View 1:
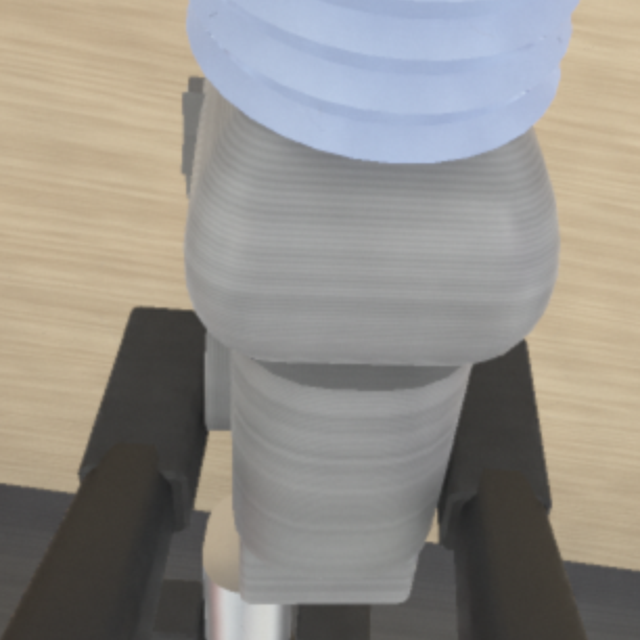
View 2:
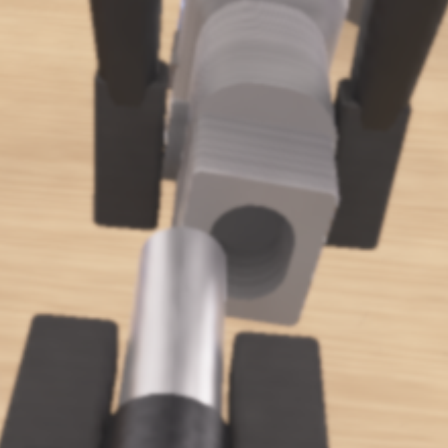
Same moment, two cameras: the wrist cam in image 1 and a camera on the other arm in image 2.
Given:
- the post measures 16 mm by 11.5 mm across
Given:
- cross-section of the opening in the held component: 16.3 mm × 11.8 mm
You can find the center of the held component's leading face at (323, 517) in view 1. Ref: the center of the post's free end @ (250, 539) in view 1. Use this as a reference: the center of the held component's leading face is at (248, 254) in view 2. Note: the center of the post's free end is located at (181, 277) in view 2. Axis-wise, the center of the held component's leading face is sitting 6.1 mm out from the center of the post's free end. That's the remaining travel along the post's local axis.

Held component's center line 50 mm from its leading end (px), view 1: (358, 179)
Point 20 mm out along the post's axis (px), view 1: (251, 435)
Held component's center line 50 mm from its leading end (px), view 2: (250, 82)
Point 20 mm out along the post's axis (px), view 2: (188, 195)
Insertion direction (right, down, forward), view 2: [-0.02, 0.68, -0.73]
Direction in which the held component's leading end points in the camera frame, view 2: [-0.03, 0.70, -0.72]
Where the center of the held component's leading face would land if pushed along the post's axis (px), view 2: (248, 281)
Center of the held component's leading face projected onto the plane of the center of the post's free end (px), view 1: (320, 546)
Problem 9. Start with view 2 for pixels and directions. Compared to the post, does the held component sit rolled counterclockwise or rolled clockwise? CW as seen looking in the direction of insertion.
Counterclockwise
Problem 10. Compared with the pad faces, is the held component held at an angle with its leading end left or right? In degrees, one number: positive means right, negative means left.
-1
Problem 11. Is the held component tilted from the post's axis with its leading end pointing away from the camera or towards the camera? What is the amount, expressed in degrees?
Away, 1 deg
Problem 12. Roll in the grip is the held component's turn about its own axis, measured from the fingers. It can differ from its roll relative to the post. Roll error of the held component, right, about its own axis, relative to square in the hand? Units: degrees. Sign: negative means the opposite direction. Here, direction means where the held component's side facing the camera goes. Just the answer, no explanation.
5
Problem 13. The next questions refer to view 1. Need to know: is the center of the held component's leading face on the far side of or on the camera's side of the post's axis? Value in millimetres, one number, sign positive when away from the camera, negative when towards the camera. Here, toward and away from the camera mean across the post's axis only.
-0.8
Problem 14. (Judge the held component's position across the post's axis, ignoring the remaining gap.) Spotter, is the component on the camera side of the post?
Yes
